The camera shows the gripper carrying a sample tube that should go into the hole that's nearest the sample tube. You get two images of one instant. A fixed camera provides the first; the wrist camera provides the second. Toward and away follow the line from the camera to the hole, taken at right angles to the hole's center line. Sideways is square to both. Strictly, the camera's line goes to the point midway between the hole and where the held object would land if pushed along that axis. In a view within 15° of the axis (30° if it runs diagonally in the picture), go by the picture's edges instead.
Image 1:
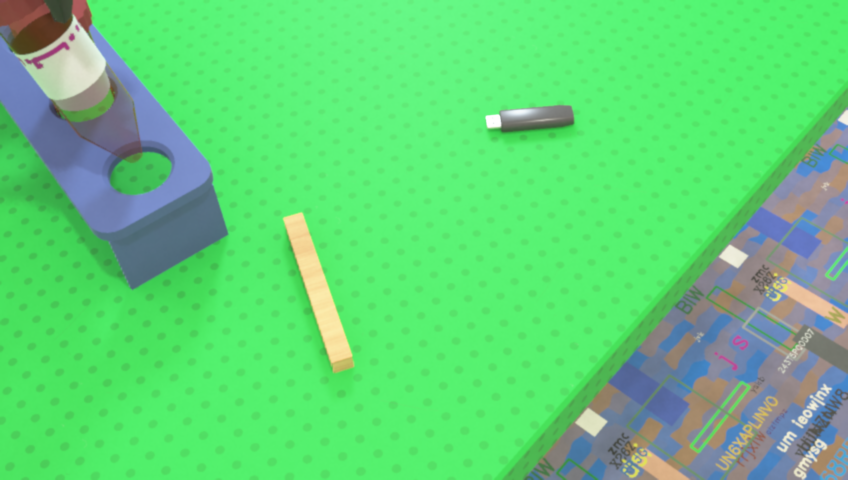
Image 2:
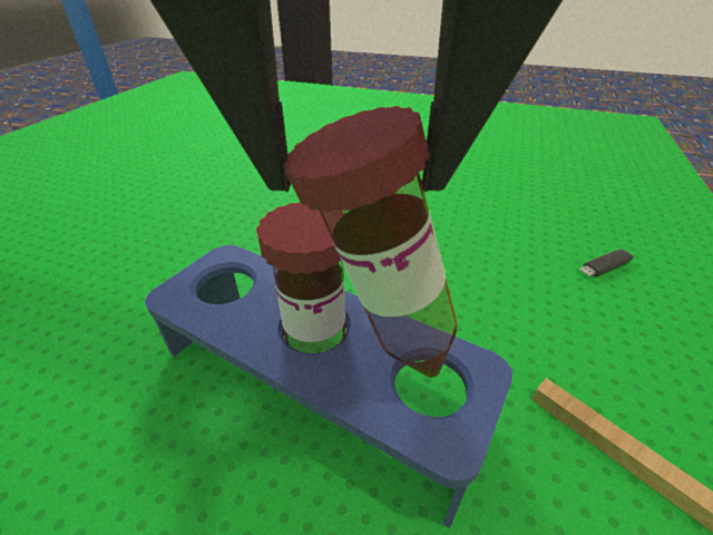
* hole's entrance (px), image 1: (138, 167)
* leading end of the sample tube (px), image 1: (135, 157)
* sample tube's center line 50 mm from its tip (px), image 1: (73, 73)
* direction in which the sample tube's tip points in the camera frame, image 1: [0.34, 0.65, 0.68]
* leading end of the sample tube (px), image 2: (431, 369)
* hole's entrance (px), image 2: (431, 380)
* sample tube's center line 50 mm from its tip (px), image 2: (399, 278)
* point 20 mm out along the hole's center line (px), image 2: (438, 347)
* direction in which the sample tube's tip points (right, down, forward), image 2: [0.32, 0.73, 0.60]
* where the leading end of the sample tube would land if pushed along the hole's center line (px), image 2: (430, 378)
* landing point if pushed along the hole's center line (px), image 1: (138, 165)
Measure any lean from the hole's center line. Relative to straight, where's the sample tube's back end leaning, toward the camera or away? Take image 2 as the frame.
It's leaning toward the camera.
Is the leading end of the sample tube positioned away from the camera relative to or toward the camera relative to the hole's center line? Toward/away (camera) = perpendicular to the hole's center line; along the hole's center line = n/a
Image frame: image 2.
away
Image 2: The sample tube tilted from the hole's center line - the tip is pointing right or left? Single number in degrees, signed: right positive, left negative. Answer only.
18
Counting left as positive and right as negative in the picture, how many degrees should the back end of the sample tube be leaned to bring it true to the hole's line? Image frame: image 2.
-18°
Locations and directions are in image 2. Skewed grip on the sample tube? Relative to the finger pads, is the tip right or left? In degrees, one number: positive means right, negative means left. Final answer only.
19
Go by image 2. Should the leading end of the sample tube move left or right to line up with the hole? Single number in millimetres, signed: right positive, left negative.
0.8
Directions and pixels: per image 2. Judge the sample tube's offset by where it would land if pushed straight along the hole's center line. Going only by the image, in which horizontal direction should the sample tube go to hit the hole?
Rightward
